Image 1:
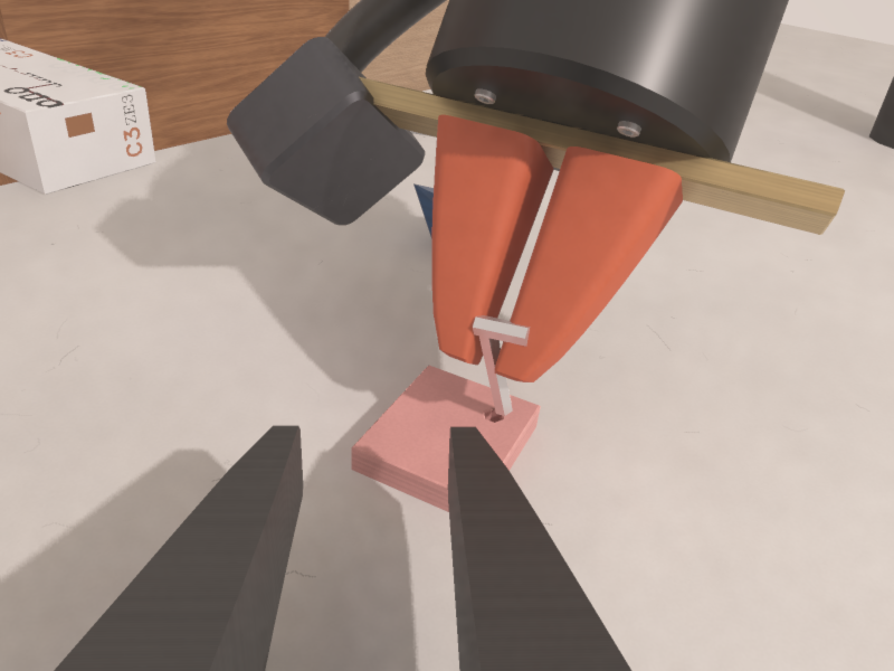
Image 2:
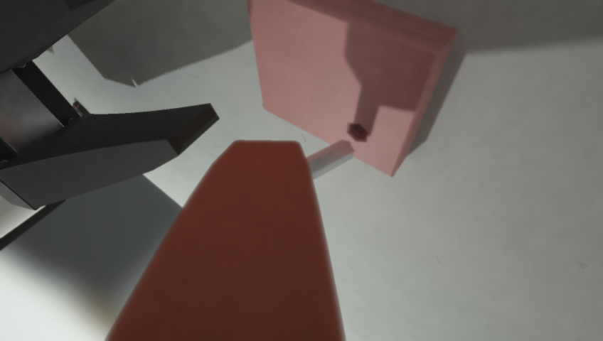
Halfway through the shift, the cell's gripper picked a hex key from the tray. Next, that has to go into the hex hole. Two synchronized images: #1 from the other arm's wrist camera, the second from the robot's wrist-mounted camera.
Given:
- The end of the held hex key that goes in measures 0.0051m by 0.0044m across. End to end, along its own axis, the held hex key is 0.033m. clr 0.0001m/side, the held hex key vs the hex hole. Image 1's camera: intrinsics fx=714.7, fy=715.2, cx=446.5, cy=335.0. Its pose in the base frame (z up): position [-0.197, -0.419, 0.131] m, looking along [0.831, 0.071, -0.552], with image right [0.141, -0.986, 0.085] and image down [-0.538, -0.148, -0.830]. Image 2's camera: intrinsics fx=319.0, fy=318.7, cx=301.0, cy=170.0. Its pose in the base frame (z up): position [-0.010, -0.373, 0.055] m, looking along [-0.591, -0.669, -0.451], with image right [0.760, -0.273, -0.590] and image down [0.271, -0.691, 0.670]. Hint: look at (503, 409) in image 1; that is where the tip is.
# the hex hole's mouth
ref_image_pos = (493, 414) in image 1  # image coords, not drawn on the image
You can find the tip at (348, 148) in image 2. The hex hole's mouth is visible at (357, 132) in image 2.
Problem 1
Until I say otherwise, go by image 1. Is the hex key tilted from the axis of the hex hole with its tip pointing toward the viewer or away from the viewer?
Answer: Away
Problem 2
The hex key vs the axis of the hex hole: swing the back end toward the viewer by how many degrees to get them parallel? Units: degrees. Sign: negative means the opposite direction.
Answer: -13
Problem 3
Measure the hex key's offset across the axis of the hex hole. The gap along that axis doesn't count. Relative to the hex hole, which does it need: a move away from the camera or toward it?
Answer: away
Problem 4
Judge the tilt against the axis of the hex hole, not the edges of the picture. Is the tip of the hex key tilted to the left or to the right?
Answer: The tip is tilted to the right.
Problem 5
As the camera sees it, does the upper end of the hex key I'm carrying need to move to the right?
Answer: Yes
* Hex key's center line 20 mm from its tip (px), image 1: (493, 358)
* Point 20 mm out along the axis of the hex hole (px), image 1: (502, 354)
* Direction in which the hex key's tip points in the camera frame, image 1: [0.19, 0.70, 0.69]
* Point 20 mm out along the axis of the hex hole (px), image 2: (307, 192)
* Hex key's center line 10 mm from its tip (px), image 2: (315, 165)
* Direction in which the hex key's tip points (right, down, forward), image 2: [0.79, -0.41, 0.46]
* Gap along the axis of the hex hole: 3.3 mm
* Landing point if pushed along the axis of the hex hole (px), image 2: (355, 139)
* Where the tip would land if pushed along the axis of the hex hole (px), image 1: (502, 418)
